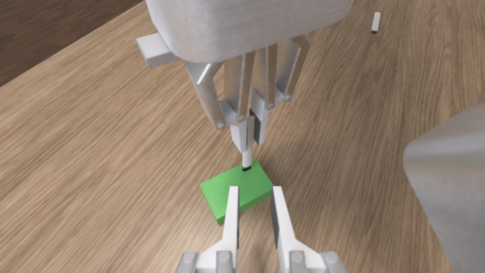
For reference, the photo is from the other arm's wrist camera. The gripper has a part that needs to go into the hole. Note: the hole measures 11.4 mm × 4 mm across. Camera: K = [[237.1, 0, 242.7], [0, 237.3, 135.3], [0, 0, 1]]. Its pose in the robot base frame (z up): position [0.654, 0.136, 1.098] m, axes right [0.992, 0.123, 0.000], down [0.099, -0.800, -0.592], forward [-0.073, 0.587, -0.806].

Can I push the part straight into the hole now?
Yes. It's lined up and straight, so slide it straight in.

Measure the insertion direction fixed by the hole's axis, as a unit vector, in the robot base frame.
[0.00, 0.00, -1.00]

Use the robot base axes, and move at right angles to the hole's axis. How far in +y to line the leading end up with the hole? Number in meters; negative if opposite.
0.0001

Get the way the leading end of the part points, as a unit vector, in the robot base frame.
[0.00, 0.00, -1.00]

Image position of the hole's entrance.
(247, 168)

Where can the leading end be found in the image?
(247, 167)

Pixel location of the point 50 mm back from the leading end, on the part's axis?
(248, 138)

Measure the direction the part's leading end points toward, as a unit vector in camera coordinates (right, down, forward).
[0.00, 0.59, 0.81]

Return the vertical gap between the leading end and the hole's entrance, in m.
0.0040 m

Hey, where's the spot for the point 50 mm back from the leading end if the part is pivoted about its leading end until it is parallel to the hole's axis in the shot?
(248, 138)

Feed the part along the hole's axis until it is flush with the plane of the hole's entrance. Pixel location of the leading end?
(247, 168)
